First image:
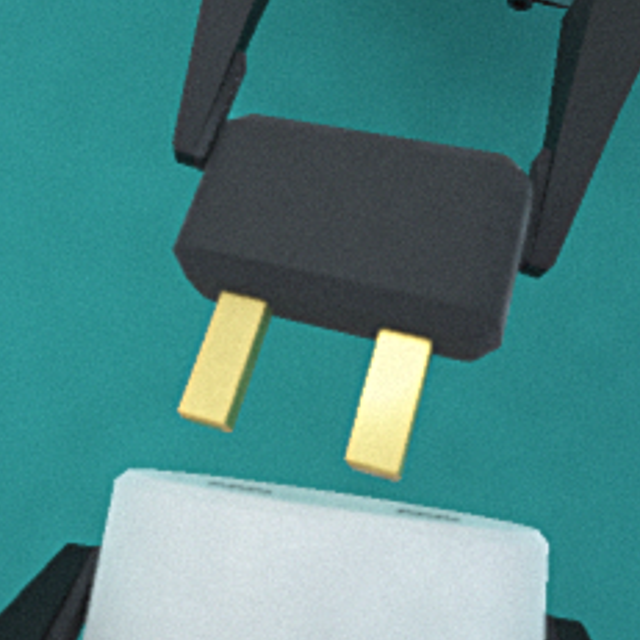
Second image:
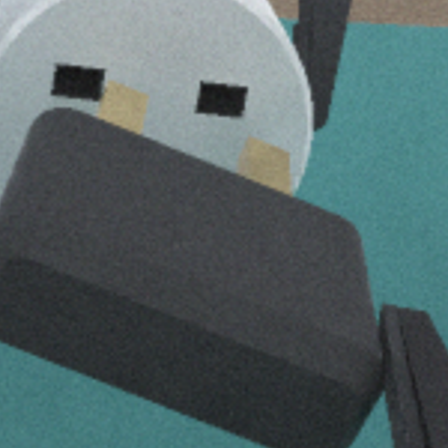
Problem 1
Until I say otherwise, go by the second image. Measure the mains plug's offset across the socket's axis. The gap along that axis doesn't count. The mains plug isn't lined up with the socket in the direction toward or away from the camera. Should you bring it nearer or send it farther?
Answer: Nearer

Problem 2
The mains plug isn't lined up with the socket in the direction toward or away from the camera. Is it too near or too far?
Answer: Too far

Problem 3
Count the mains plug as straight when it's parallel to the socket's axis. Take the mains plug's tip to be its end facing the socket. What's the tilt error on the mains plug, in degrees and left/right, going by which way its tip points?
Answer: 11° right

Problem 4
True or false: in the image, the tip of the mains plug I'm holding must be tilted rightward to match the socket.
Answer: False

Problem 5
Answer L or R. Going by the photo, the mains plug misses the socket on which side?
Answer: R

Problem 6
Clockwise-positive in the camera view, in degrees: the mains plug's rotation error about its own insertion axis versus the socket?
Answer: 12°

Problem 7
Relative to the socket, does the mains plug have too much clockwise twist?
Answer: Yes.

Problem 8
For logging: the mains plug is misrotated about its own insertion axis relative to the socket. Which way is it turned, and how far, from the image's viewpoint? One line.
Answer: clockwise 12 degrees

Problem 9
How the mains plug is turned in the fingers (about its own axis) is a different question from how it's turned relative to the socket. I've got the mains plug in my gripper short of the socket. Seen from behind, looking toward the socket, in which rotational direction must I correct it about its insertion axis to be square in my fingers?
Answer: Counter-clockwise

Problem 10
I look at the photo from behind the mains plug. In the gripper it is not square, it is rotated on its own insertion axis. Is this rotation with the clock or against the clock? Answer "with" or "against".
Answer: with

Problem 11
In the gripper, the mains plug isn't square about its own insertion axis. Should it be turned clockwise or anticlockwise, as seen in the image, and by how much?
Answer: anticlockwise, 17°

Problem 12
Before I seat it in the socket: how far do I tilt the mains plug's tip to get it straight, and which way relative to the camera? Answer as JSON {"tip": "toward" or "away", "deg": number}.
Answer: {"tip": "away", "deg": 3}

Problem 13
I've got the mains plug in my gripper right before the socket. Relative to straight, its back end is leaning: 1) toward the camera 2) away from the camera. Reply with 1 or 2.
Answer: 2

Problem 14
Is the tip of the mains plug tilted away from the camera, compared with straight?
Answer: No
